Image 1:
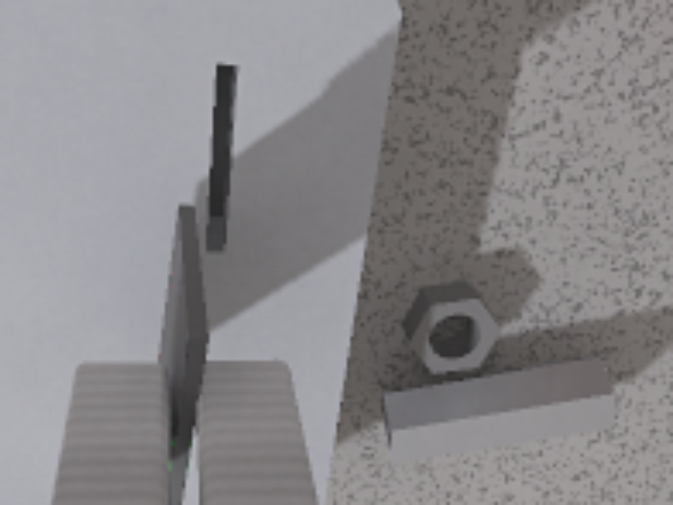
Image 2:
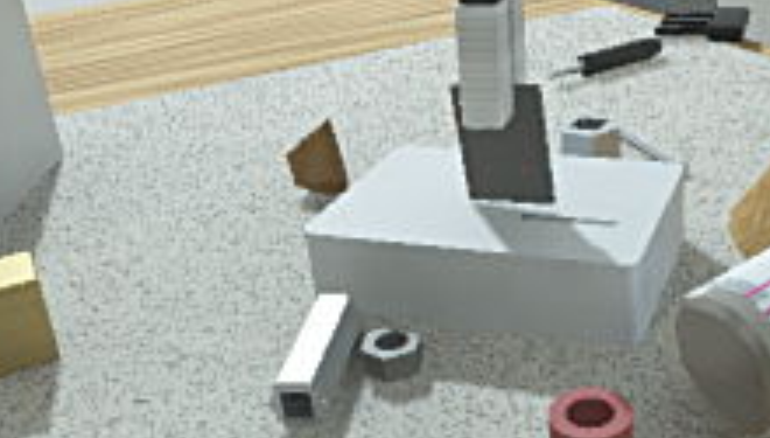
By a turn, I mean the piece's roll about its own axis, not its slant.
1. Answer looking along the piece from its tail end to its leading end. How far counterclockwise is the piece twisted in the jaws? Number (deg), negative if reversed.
-8
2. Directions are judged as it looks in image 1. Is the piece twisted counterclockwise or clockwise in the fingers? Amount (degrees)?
Clockwise, 8 degrees
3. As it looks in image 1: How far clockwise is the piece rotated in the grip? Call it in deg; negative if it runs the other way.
+8
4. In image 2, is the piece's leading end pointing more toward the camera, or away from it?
Away
